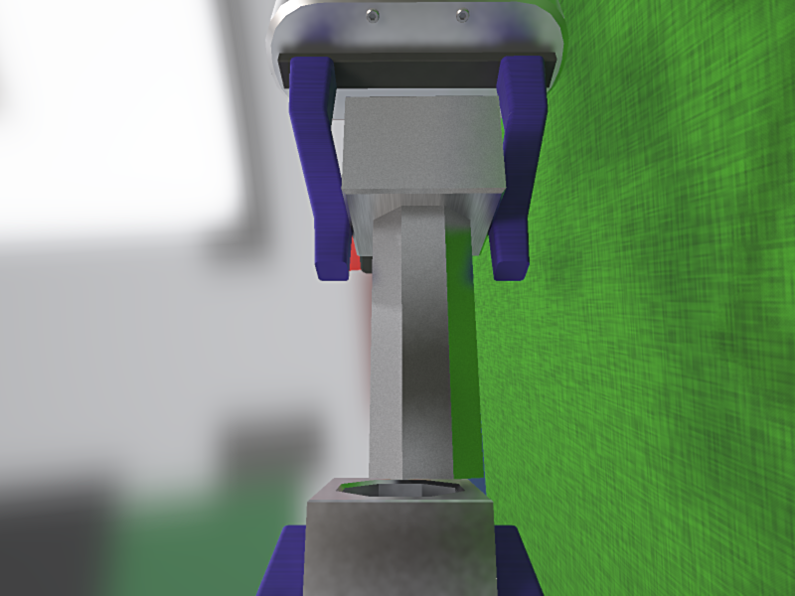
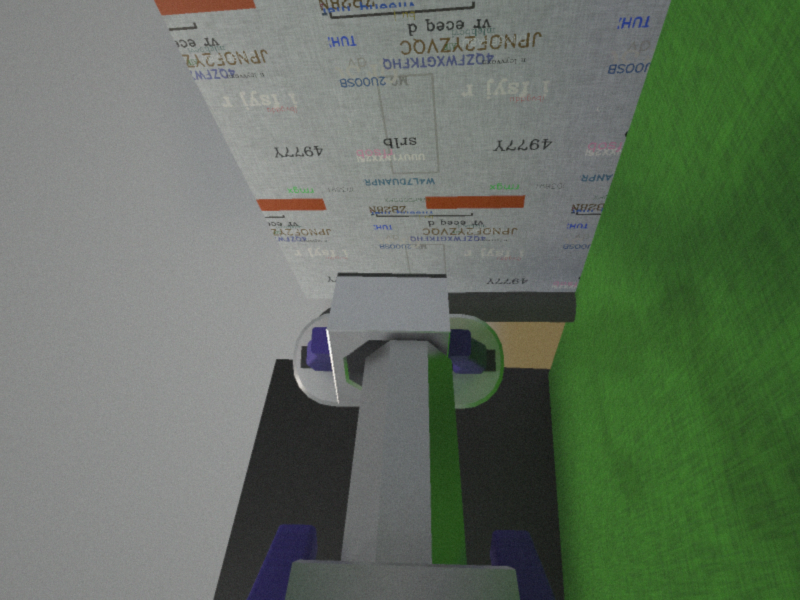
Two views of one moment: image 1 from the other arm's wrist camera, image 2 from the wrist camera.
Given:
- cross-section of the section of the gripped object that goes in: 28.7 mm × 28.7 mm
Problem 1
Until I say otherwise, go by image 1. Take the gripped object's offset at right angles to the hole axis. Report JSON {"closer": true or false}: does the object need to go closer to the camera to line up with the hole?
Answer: {"closer": true}
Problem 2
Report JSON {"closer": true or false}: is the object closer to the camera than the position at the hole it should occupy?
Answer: {"closer": false}
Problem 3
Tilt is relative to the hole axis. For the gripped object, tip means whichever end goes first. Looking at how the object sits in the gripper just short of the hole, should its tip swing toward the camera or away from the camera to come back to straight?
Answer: Its tip should swing 4° away from the camera.
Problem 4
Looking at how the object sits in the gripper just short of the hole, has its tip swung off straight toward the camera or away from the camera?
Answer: Its tip has swung 4° toward the camera.
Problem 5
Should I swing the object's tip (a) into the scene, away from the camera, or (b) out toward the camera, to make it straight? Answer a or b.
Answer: a
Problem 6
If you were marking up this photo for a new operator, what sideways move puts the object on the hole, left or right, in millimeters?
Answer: Left, 6 mm
